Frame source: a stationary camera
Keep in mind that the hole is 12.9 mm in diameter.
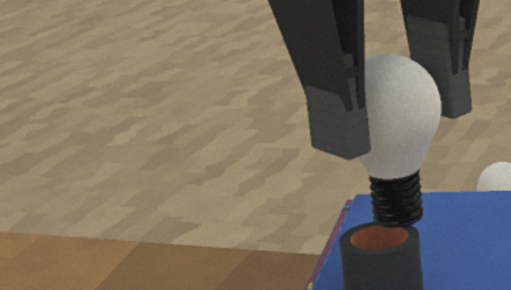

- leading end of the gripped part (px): (398, 217)
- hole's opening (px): (379, 237)
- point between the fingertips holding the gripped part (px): (394, 129)
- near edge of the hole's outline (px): (380, 249)
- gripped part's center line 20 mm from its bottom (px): (390, 135)
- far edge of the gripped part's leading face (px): (397, 207)
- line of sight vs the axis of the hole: 66°
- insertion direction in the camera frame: [0.08, 0.98, 0.20]
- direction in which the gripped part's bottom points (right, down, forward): [0.09, 0.97, 0.21]
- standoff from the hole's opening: 1 mm
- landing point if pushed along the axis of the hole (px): (398, 221)
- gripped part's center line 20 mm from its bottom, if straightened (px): (391, 134)

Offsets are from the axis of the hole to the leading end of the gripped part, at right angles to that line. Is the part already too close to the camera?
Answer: No

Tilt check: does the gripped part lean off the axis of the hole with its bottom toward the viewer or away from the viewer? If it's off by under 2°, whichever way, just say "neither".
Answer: neither
